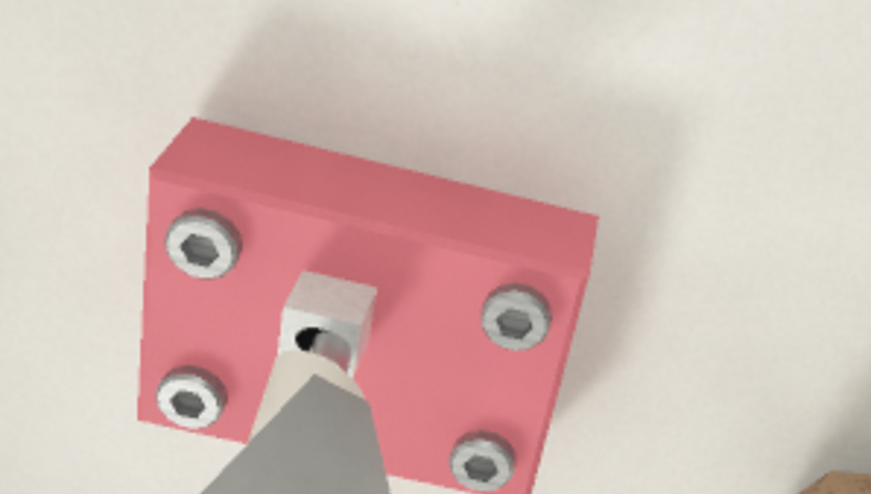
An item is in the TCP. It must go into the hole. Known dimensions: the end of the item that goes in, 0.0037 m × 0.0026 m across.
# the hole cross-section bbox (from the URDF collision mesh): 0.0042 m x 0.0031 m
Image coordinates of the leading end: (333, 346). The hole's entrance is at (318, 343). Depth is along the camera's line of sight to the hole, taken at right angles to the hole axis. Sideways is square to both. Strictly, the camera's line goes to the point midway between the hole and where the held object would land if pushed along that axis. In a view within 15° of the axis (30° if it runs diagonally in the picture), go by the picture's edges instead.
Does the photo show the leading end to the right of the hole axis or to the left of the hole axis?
right

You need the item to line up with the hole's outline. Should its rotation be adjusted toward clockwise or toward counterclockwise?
It should be adjusted toward counterclockwise.

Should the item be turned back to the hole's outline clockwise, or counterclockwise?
counterclockwise

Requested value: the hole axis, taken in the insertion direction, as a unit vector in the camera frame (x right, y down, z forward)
[0.03, -0.53, 0.85]

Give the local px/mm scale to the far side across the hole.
9.3

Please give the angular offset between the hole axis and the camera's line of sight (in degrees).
36.3

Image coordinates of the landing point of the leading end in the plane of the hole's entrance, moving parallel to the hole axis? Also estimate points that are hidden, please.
(334, 344)
